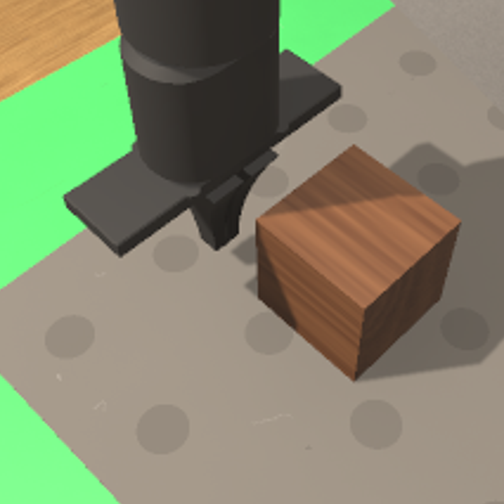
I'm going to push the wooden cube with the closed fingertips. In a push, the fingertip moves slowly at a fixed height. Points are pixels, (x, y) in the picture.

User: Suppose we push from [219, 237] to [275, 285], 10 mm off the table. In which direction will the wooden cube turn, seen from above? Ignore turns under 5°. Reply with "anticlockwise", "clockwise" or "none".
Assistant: anticlockwise
